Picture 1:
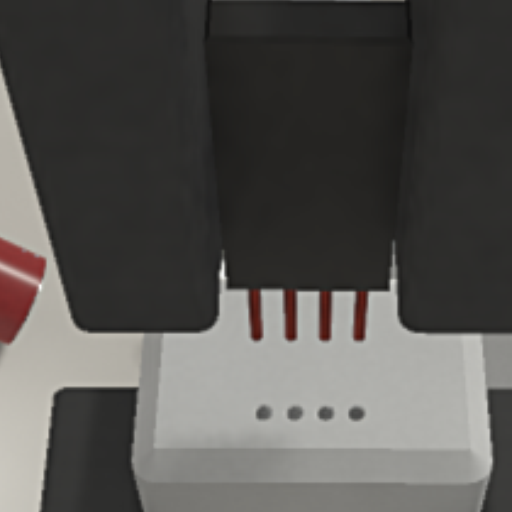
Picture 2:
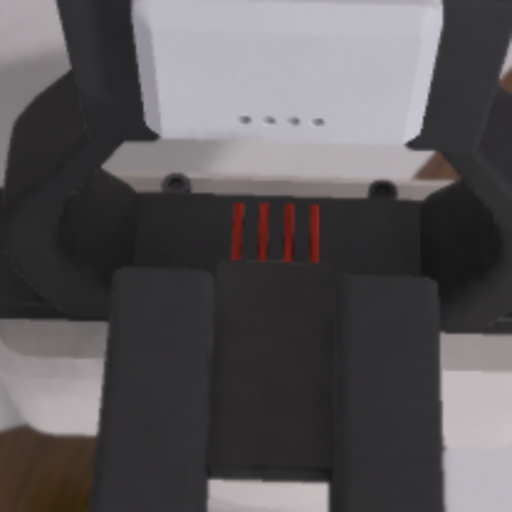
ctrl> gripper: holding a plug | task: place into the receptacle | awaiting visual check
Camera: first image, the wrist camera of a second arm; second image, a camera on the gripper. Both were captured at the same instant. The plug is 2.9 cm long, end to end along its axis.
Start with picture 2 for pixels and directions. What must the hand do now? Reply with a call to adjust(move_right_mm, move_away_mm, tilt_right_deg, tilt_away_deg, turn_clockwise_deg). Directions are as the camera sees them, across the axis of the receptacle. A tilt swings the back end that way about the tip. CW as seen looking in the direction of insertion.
adjust(0.1, 0.0, 0, 0, 0)

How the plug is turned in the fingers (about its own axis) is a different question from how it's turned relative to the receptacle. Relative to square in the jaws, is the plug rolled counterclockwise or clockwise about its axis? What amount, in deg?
0°

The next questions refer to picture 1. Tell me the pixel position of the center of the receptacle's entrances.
(309, 412)

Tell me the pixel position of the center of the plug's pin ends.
(307, 336)

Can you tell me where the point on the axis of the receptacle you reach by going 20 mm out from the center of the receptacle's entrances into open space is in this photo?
(309, 252)

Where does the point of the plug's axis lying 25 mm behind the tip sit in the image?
(308, 71)

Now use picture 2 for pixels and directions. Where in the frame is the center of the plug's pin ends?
(276, 206)

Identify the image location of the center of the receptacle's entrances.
(280, 121)

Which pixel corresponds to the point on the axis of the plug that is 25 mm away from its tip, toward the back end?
(270, 437)

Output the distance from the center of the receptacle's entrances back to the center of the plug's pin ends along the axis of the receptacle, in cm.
1.05 cm

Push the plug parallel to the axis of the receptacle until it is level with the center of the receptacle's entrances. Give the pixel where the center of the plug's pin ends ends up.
(279, 121)

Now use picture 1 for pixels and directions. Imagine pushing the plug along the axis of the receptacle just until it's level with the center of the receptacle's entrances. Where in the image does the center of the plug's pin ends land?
(308, 412)
